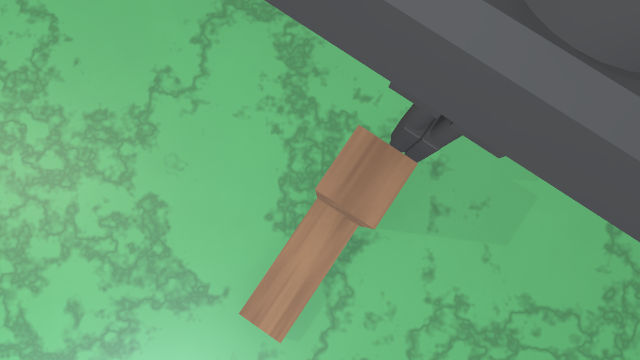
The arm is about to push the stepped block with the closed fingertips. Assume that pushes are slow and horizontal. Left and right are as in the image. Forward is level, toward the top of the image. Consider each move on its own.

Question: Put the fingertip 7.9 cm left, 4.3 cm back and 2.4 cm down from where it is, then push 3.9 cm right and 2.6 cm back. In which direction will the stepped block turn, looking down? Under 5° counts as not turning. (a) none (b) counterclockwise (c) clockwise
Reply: b

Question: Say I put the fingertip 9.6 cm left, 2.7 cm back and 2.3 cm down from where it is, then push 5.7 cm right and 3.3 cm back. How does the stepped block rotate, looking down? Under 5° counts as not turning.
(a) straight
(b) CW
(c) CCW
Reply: c

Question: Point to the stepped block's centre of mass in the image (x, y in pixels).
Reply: (342, 207)

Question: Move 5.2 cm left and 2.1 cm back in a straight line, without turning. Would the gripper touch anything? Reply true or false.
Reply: true

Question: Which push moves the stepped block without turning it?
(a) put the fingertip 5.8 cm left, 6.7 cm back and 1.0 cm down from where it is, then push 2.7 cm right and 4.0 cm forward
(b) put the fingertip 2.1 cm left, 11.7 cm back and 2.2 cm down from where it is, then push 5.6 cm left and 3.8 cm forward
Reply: (a)
